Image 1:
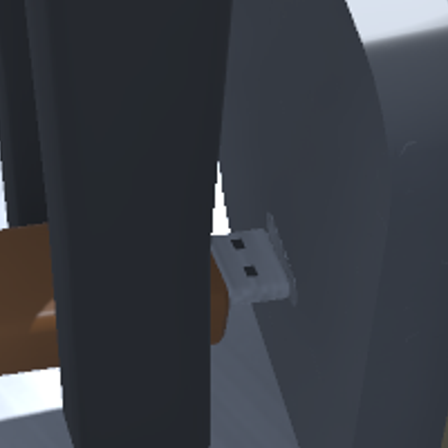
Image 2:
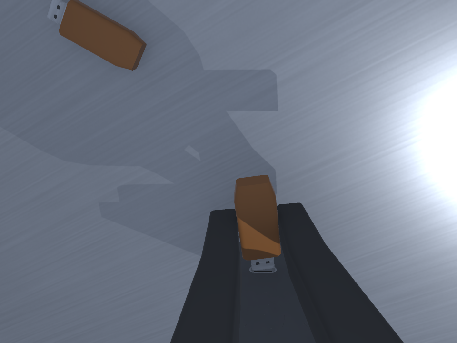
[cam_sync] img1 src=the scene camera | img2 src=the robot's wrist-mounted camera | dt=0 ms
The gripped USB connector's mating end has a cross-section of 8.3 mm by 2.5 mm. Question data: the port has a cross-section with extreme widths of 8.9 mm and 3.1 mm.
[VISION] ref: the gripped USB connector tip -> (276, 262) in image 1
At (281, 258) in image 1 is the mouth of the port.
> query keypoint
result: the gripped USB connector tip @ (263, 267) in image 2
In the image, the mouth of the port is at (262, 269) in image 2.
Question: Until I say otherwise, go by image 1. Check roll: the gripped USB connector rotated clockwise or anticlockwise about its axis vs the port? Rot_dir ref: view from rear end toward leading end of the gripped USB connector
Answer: Anticlockwise

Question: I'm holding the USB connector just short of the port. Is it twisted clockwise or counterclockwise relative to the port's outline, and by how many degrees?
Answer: Counterclockwise, 11 degrees.

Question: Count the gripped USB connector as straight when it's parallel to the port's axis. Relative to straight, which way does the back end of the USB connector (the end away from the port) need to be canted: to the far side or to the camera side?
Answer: Far side
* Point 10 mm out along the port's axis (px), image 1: (177, 279)
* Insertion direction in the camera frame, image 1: [0.98, -0.19, 0.06]
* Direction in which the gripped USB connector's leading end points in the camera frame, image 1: [0.98, -0.13, 0.18]
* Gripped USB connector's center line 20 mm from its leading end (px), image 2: (257, 223)
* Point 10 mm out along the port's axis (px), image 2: (261, 245)
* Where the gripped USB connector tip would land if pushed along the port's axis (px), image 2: (263, 268)
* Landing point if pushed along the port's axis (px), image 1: (280, 261)

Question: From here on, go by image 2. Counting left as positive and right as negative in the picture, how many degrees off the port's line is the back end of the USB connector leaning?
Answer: 2°

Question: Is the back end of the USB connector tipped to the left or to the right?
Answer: left
